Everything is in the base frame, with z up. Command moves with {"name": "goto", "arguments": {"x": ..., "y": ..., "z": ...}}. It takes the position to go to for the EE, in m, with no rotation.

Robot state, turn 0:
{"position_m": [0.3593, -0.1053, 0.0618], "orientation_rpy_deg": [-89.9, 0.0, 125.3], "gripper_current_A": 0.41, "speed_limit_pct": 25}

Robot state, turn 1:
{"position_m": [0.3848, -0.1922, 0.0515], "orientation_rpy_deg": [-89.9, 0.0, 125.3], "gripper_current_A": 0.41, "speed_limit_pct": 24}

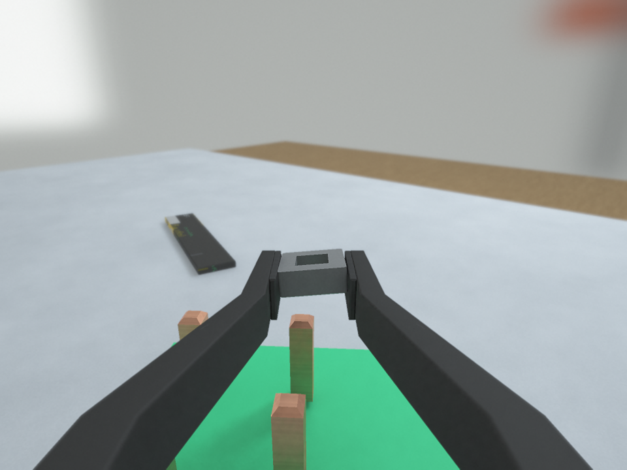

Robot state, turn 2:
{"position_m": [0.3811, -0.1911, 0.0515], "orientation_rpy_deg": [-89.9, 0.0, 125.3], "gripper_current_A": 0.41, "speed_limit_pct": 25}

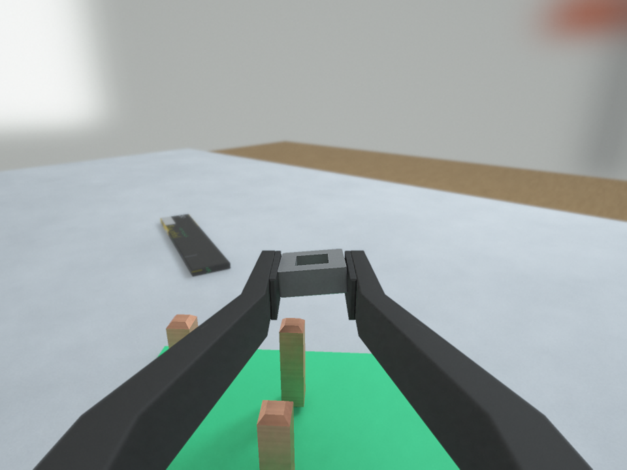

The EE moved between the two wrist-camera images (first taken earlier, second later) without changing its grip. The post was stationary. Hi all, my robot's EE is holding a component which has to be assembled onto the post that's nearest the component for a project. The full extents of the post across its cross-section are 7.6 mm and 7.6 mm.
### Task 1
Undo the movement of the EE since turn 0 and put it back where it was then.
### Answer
{"name": "goto", "arguments": {"x": 0.3593, "y": -0.1053, "z": 0.0618}}

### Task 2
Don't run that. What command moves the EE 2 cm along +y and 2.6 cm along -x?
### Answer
{"name": "goto", "arguments": {"x": 0.3551, "y": -0.1711, "z": 0.0515}}

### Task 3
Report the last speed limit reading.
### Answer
25%
